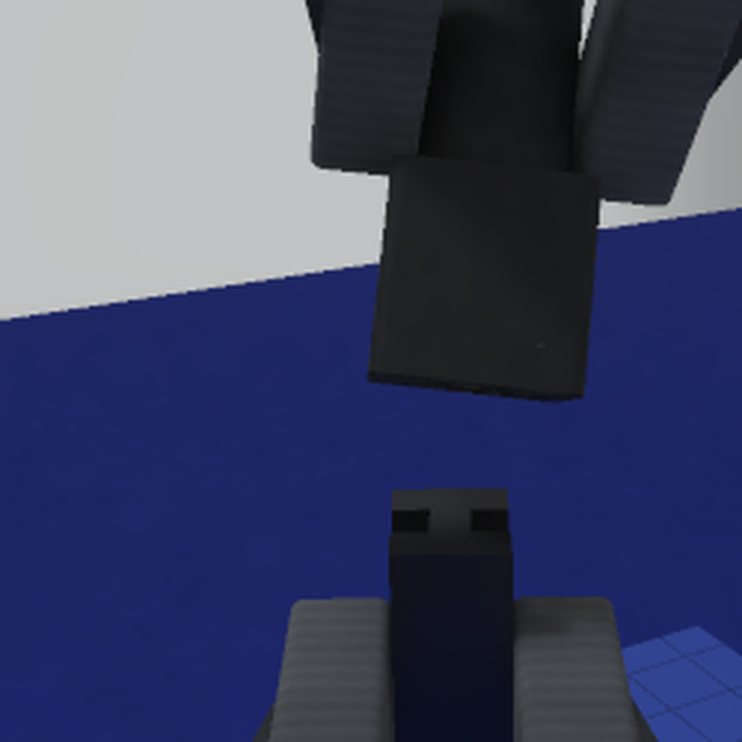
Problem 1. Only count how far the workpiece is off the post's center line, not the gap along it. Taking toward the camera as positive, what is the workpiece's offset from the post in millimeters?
-3 mm
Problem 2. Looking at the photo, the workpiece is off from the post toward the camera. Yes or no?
No
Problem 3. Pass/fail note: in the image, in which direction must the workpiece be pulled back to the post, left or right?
Left
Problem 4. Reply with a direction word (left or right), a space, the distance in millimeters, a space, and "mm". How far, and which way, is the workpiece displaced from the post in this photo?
right 2 mm
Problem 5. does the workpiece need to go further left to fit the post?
yes
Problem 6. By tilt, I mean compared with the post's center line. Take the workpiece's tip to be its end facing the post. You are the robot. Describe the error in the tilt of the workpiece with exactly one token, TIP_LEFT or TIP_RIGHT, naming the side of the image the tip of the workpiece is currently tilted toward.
TIP_LEFT
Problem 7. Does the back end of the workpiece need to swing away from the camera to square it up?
No
